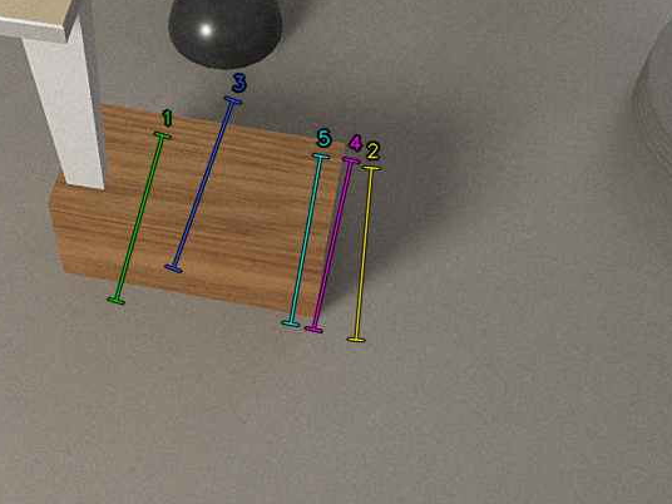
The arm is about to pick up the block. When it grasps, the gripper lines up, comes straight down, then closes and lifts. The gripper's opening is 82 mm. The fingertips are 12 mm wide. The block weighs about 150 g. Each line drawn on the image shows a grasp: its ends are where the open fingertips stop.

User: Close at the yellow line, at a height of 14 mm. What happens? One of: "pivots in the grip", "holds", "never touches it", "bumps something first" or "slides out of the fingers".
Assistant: never touches it
